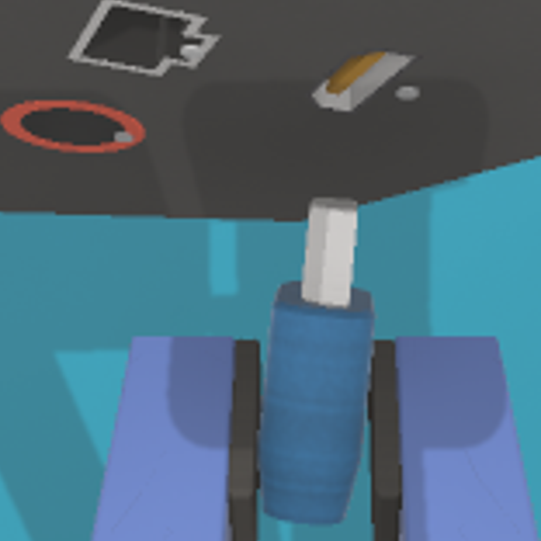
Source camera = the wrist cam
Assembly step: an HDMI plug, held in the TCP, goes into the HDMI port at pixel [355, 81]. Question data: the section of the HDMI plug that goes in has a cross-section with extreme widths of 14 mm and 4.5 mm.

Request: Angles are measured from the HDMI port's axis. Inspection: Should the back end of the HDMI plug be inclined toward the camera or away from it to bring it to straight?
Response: The back end should be inclined 22° toward the camera.
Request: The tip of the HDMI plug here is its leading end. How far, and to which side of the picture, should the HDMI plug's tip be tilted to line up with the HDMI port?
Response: 4° to the left
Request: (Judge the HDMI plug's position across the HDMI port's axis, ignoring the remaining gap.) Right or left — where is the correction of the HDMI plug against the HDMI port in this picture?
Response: Right
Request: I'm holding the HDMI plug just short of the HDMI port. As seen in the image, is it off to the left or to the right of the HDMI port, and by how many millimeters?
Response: To the left, 2 mm
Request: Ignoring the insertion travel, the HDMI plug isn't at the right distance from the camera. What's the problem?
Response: It's too far from the camera.
